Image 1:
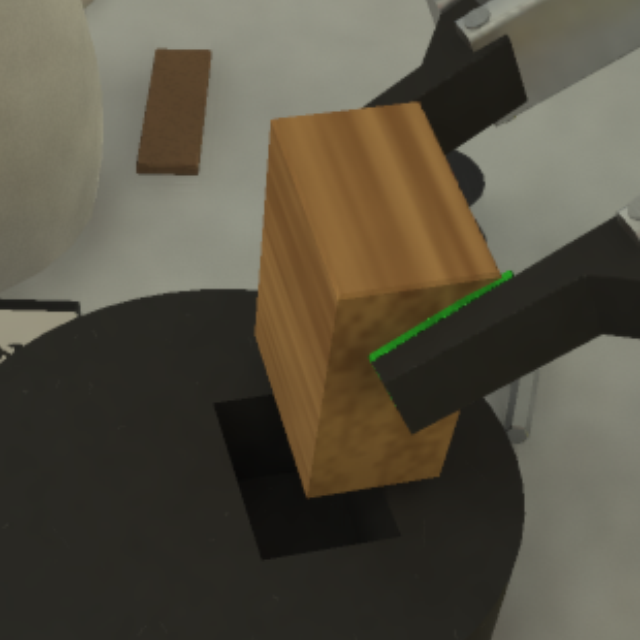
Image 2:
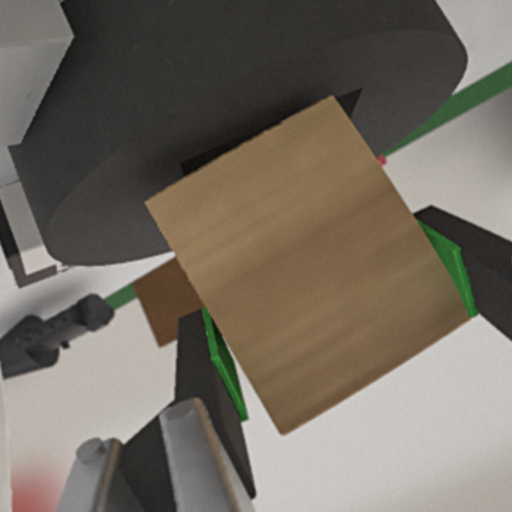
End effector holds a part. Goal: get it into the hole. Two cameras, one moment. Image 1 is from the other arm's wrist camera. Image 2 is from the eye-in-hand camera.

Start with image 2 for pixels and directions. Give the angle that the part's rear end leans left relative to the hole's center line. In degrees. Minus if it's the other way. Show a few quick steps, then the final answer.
Leading end at (240, 165)
50 mm back along its center line: (367, 375)
If it were straight, that would be at (340, 389)
The difference has a component of 29.9 px right
At about 4.99 px/mm, that's 29.9 / 4.99 = 6.0 mm
Its rear end leans asin(6.0 / 50) = 7° that way, so its leading end points left
=> -7

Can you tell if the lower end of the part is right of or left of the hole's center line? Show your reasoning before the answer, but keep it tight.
Leading end at (240, 165), hole at (271, 144)
Gap along the axis ≈ 4.9 mm
Pushed straight in, it lands at (230, 145)
Its miss has a component of 37.2 px left
Scale that way ≈ 4.55 px/mm
Offset = 37.2 / 4.55 = 8.2 mm
=> Left

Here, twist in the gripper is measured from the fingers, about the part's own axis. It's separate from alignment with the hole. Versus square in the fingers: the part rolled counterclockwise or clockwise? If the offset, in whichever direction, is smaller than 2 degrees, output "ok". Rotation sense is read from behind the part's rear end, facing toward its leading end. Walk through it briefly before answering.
Across its leading end, its midline runs from (155, 215) to (321, 119)
Square in the fingers, that would run from (156, 216) to (322, 117)
So it's rolled about 4° clockwise
=> Clockwise

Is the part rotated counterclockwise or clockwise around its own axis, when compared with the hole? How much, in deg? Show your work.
Across its leading end, its midline runs from (155, 215) to (321, 119)
Matched to the hole, that would run from (155, 215) to (321, 119)
So it's rolled about 0°
=> 0 degrees

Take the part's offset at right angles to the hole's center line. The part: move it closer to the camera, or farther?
Farther

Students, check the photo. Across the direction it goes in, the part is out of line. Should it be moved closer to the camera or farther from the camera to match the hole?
Farther
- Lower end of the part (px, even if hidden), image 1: (343, 404)
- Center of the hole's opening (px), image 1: (302, 466)
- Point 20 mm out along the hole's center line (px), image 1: (308, 388)
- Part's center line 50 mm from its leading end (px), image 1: (381, 195)
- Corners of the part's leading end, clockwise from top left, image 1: (258, 338), (374, 321), (434, 476), (308, 497)
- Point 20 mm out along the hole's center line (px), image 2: (309, 223)
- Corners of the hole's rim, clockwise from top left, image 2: (179, 162), (363, 87), (345, 131), (189, 197)
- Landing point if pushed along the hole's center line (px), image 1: (341, 423)
